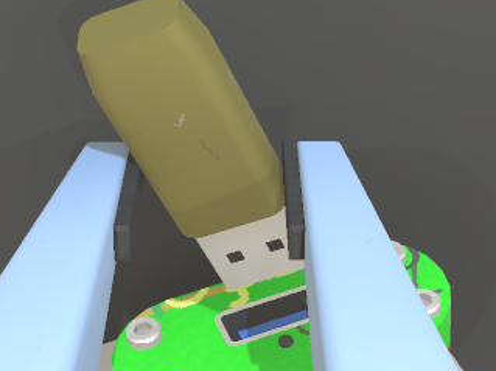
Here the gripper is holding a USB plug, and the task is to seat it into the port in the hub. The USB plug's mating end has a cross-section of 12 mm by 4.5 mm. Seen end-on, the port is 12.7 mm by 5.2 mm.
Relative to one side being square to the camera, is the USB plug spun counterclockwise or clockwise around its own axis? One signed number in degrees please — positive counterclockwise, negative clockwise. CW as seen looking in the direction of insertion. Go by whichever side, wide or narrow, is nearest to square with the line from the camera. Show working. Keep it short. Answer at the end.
Across its leading end, its midline runs from (228, 278) to (315, 252)
Square to the camera, that would run from (231, 290) to (311, 241)
So it's rolled about 21° clockwise
Final answer: -21

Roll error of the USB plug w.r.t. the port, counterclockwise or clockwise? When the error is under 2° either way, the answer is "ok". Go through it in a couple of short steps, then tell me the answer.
Across its leading end, its midline runs from (228, 278) to (315, 252)
Matched to the port, that would run from (230, 290) to (311, 241)
So it's rolled about 20° clockwise
Final answer: Clockwise

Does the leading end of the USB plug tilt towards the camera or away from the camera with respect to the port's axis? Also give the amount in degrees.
Away, 5°

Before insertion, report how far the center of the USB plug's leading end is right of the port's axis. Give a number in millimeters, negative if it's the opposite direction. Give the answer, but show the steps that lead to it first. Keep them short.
Leading end at (271, 265), port at (271, 315)
Gap along the axis ≈ 9.1 mm
Pushed straight in, it lands at (276, 317)
Its miss has a component of 5.2 px right
Scale that way ≈ 7.6 px/mm
Offset = 5.2 / 7.6 = 0.7 mm
Final answer: 0.7

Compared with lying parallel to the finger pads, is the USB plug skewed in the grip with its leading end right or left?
Right

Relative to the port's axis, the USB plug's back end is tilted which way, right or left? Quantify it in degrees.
Left, 18°

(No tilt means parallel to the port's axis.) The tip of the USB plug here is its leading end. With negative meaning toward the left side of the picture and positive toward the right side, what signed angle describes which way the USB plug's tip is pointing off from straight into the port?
+18°

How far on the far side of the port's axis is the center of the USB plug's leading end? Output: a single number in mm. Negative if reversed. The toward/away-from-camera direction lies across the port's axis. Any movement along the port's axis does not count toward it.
-0.6
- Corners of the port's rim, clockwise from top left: (219, 317), (308, 288), (323, 313), (232, 343)
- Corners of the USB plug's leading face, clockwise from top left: (228, 265), (314, 239), (316, 266), (228, 291)
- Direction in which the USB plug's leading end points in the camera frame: [0.36, 0.72, 0.60]
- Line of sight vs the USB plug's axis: 45°
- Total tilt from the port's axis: 19°
